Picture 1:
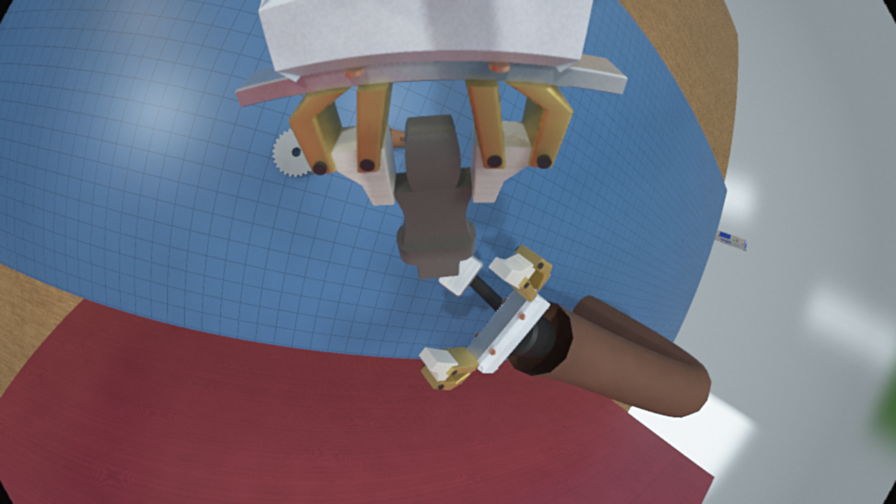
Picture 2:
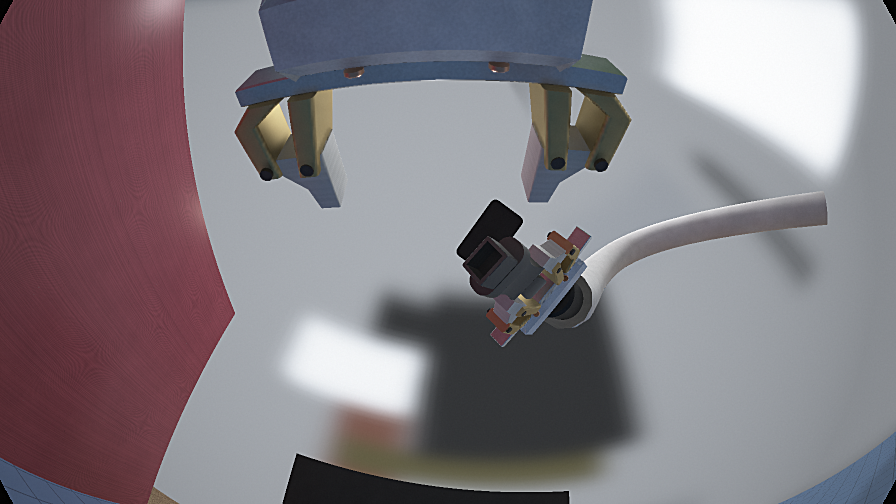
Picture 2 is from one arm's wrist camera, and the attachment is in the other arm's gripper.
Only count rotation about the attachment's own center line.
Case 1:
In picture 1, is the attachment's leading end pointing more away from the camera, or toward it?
away
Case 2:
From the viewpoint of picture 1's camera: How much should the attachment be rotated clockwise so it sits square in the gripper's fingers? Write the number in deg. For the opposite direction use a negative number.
4.8
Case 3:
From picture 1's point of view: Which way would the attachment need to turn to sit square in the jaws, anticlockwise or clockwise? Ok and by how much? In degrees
clockwise, 4.8°
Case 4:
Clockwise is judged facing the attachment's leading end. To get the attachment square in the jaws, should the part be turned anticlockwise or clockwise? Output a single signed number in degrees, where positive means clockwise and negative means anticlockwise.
-4.8
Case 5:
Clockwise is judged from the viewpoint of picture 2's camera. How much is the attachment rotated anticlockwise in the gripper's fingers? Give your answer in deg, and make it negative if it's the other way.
-4.8
